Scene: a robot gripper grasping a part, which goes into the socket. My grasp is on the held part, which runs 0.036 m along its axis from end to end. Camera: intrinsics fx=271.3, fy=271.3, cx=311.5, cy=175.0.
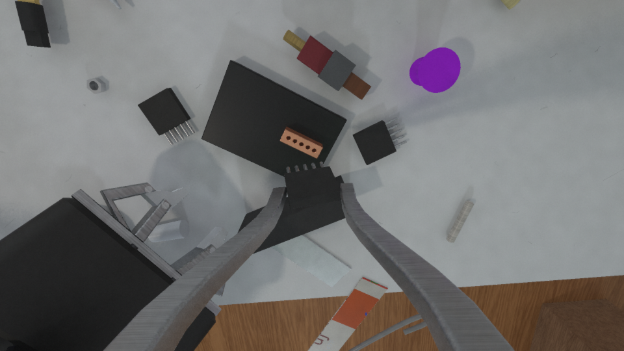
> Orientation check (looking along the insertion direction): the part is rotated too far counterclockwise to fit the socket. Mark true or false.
True
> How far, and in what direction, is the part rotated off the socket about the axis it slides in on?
32 degrees counterclockwise
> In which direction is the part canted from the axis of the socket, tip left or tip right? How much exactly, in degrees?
left, 9°
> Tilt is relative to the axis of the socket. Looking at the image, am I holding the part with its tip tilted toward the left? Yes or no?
Yes
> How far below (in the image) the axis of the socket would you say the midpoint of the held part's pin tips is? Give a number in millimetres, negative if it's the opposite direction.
+5
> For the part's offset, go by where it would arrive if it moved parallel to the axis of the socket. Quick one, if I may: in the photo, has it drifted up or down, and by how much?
Down, 5 mm
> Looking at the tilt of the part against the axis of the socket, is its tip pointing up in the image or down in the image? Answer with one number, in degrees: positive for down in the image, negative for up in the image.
-11
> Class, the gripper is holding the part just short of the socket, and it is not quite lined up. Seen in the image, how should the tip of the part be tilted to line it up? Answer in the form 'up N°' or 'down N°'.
down 11°
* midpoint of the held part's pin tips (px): (304, 165)
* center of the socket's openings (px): (301, 144)
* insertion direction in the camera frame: [-0.01, -0.34, 0.94]
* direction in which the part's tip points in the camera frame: [-0.17, -0.51, 0.84]
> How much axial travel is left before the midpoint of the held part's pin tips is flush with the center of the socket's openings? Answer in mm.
Hard to tell when looking along the axis: about 28 to 49 mm. A side view would help.
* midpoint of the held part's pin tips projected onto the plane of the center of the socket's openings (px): (305, 151)
